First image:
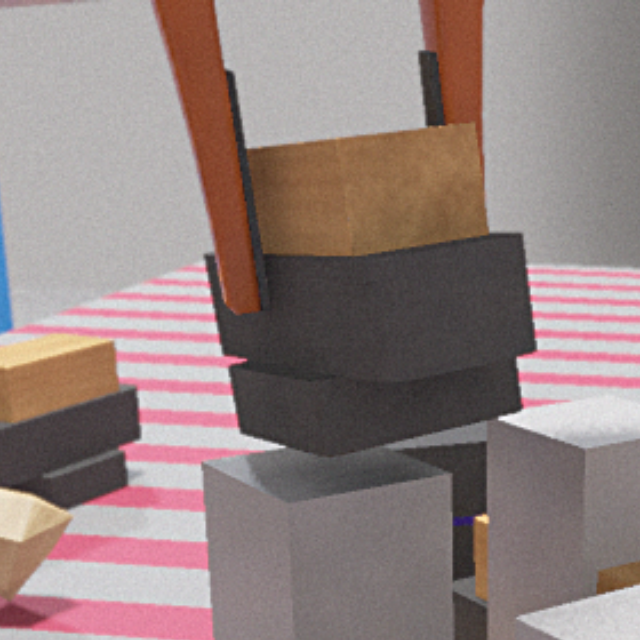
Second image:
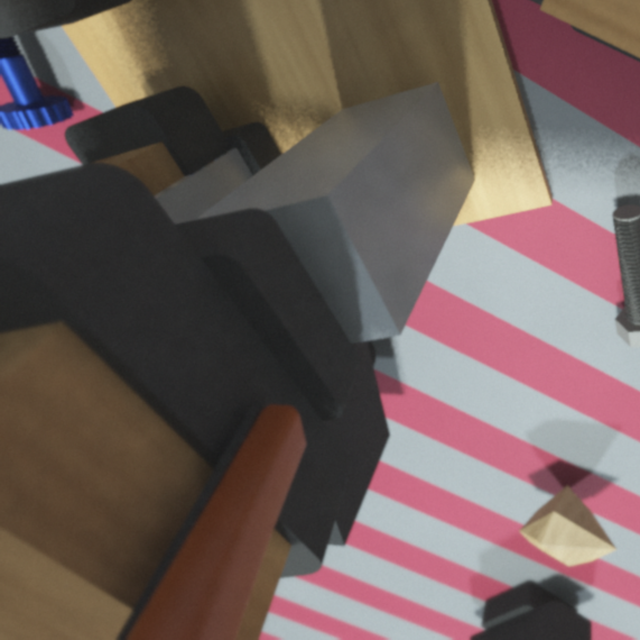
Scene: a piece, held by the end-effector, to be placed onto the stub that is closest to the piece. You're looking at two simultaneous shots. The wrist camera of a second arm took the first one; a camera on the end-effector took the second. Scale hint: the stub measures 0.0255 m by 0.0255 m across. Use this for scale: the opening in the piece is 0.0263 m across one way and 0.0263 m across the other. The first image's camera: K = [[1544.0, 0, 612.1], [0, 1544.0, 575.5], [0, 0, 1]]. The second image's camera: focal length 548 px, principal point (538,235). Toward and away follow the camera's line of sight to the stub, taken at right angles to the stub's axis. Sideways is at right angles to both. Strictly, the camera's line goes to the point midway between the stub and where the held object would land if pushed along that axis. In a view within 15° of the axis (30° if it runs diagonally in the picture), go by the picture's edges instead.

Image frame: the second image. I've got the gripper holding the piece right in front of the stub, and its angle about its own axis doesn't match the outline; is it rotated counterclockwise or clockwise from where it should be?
It's rotated 4° clockwise from where it should be.
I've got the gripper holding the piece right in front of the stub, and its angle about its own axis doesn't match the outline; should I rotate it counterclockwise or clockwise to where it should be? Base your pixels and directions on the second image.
Rotate it 4° counterclockwise.
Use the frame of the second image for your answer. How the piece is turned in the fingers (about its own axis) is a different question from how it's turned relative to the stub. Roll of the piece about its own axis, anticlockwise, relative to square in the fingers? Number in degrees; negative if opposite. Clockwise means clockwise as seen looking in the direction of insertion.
16
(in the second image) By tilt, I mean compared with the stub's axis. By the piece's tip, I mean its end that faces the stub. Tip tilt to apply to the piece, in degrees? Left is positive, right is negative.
-8°
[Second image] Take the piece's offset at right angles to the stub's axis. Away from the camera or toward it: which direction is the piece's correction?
Toward the camera.
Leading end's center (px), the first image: (379,422)
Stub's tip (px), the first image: (325,467)
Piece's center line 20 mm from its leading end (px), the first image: (357,281)
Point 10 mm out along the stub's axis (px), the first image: (322,397)
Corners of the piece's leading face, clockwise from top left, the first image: (234,433), (423,392), (530,410), (327,459)
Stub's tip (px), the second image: (293,285)
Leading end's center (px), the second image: (224,310)
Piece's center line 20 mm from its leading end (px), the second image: (146,428)
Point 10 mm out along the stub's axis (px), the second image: (258,327)
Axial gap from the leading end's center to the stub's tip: 5 mm
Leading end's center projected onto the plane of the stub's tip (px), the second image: (245,289)
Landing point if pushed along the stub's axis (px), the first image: (380,459)
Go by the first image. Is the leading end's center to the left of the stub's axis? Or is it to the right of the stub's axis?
Right
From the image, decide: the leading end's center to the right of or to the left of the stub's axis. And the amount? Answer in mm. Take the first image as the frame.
8 mm right
